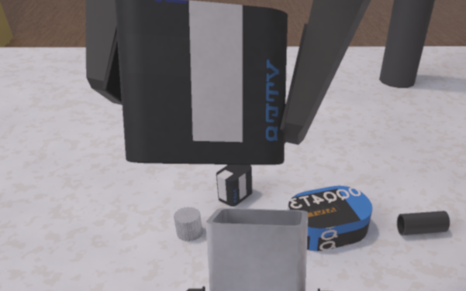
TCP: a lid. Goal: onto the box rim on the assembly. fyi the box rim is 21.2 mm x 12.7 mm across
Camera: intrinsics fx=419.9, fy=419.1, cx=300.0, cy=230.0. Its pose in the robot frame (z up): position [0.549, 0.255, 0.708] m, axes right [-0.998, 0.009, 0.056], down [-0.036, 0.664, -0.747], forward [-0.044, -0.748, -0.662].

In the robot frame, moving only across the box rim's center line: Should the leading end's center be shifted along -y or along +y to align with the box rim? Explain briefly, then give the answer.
Move right ≈ 9.7 mm, along [-0.99, -0.12, -0.02]
Move farther from the camera ≈ 11.0 mm, along [0.12, -0.91, -0.39]
y: 9.7 × -0.12 + 11.0 × -0.91 = -11.2 mm
Answer: -y
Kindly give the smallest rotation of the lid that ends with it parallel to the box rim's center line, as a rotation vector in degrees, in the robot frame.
[-4, 1, 0]
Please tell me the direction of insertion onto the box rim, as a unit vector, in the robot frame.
[-0.03, 0.39, -0.92]
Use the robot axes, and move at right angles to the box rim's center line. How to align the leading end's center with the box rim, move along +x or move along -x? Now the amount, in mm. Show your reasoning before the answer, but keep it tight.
Move right ≈ 9.7 mm, along [-0.99, -0.12, -0.02]
Move farther from the camera ≈ 11.0 mm, along [0.12, -0.91, -0.39]
x: 9.7 × -0.99 + 11.0 × 0.12 = -8.3 mm
Answer: 8.3 mm -x
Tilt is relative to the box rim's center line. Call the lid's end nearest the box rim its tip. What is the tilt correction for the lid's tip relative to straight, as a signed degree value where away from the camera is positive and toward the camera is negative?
+4°
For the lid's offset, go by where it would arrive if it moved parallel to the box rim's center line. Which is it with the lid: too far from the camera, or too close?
Too close to the camera, 11.0 mm.
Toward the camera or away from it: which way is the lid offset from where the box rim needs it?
Toward
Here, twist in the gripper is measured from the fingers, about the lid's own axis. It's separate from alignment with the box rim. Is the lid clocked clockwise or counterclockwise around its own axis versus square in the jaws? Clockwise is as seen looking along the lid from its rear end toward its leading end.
counterclockwise
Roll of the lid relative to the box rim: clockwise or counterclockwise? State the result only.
counterclockwise
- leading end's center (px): (208, 159)
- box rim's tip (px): (259, 216)
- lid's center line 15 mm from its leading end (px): (206, 72)
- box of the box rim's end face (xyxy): [203, 207, 308, 227]
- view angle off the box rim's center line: 73 degrees
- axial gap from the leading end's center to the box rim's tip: 14.3 mm
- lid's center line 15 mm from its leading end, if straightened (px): (204, 71)
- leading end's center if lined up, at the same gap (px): (258, 151)
